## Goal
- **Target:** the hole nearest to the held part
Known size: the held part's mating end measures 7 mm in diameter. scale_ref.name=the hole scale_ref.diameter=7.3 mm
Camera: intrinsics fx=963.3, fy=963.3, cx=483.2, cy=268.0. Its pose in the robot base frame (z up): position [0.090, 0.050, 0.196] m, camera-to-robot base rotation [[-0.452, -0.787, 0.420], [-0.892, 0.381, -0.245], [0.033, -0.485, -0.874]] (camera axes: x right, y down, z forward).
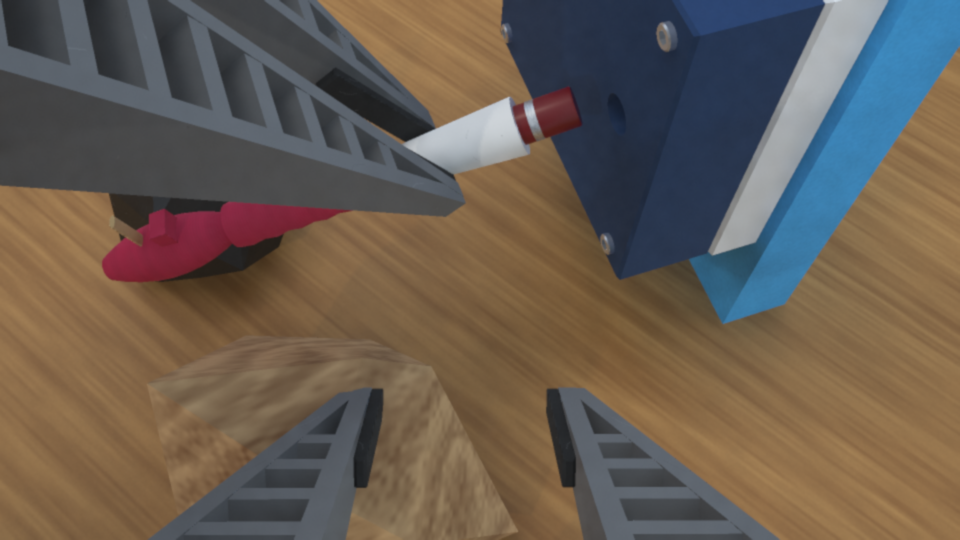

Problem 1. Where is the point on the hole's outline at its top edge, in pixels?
[611, 93]
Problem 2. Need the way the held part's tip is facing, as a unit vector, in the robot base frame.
[-0.28, -0.89, 0.36]
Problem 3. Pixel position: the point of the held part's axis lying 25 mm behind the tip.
[438, 153]
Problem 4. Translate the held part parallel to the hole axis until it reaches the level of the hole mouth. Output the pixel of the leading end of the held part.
[608, 97]
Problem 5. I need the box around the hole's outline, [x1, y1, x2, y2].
[607, 93, 626, 135]
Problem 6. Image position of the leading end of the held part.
[576, 105]
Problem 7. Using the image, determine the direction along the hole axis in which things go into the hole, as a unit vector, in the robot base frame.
[-0.13, -0.99, 0.00]
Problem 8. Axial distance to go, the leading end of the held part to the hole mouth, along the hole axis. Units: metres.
0.0059 m
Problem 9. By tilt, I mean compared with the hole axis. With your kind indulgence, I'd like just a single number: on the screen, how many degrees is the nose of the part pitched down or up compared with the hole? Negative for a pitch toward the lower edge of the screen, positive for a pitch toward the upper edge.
+4°
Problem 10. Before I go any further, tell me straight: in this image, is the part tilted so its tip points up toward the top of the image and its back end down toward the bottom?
Yes
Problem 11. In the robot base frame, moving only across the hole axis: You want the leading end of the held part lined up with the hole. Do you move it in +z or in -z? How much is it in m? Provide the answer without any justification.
-z, 0.0002 m
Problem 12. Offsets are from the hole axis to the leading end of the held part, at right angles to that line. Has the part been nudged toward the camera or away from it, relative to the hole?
Away from it
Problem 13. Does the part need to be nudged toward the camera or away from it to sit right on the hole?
Toward it
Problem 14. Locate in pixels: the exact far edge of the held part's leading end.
[577, 105]
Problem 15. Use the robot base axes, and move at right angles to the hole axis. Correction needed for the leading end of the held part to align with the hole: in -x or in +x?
-x
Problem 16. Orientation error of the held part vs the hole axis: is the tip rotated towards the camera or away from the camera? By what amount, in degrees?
towards, 23°
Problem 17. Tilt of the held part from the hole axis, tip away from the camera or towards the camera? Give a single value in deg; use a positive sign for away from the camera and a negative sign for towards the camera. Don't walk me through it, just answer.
-23
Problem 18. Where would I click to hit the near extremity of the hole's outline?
[624, 112]
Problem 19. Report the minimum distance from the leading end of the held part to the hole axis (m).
0.0036 m
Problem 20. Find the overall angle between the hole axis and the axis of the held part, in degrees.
23°
